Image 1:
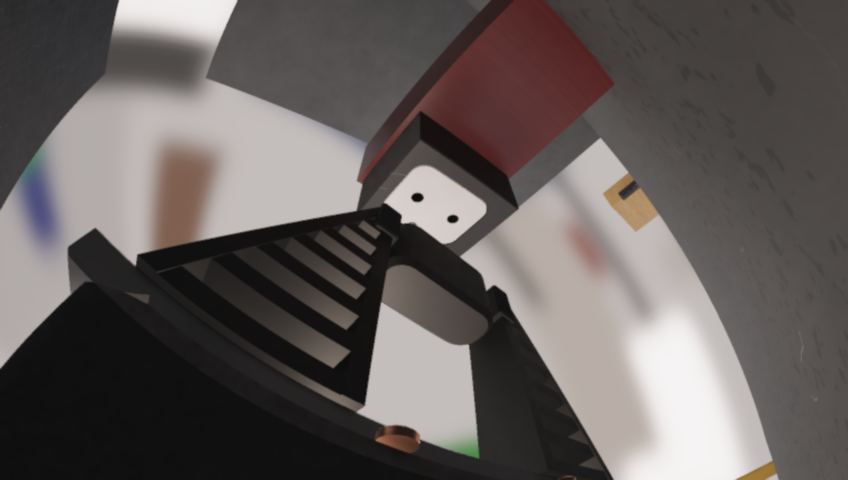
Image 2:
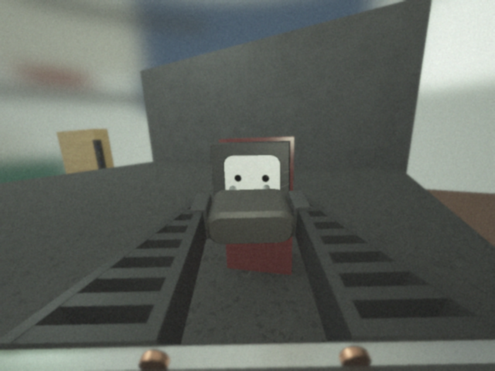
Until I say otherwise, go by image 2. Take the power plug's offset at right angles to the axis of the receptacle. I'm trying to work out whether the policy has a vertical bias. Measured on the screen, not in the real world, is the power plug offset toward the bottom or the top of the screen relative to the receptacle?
Bottom

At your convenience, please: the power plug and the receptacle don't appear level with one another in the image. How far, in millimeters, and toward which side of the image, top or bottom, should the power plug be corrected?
Toward the top, 0.9 mm

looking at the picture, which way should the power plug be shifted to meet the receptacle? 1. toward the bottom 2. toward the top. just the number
2

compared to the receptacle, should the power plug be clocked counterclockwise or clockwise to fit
counterclockwise

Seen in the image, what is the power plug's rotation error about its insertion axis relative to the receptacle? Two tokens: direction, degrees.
clockwise 2

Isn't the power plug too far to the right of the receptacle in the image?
Yes

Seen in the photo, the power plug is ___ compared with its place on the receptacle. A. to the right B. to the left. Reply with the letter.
A

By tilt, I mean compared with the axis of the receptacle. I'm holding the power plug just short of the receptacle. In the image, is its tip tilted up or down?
Up

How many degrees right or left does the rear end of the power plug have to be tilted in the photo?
12° left.

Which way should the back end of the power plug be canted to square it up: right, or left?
It should be canted left.
